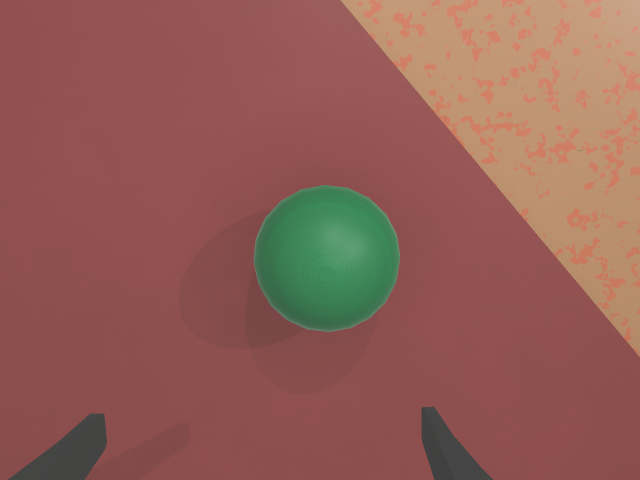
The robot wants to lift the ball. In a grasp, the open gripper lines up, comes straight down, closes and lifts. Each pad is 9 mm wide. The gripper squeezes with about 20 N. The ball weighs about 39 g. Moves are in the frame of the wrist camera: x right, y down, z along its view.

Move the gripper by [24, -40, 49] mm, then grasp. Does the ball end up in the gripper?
Yes
